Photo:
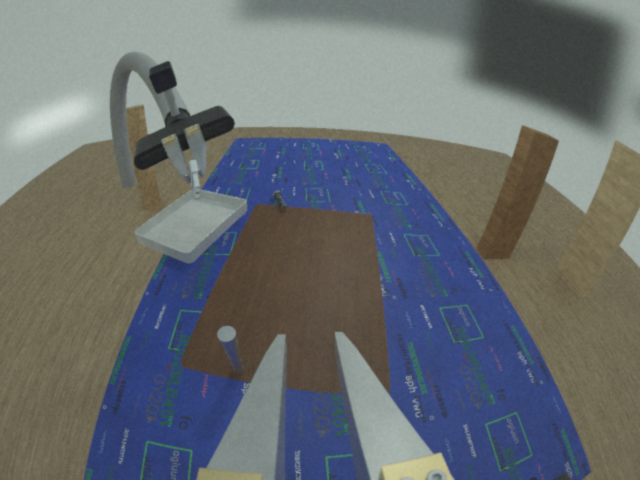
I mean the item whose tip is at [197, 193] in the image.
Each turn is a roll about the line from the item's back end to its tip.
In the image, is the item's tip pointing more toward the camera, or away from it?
Toward
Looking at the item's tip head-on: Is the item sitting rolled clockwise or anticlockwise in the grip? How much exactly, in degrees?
Clockwise, 18 degrees
